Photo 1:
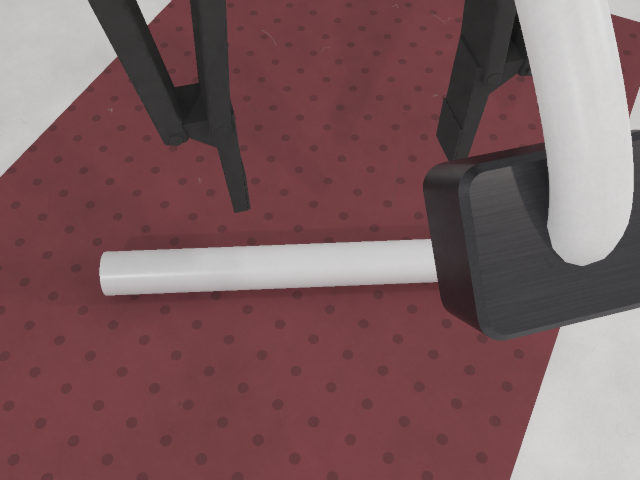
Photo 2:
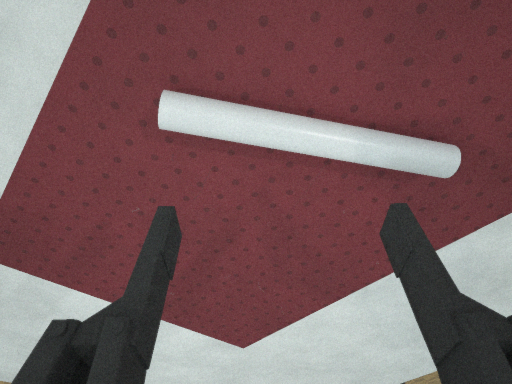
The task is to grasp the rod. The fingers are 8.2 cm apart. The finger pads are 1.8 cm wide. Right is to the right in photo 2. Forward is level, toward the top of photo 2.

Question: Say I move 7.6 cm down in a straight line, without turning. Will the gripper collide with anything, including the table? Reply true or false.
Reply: true
